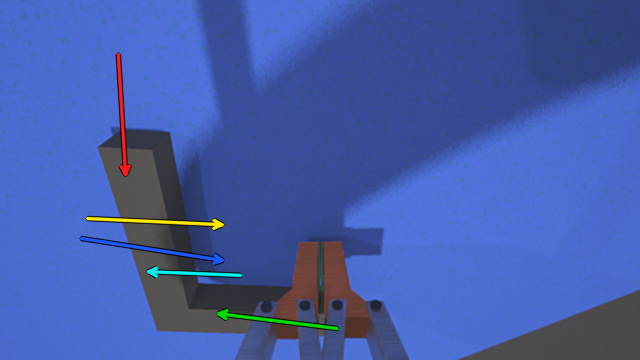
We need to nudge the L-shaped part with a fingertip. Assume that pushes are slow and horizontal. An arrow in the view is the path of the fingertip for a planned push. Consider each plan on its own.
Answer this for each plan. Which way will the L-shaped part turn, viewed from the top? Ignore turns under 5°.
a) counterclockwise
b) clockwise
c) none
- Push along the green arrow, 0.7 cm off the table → c
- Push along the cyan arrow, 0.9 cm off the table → c
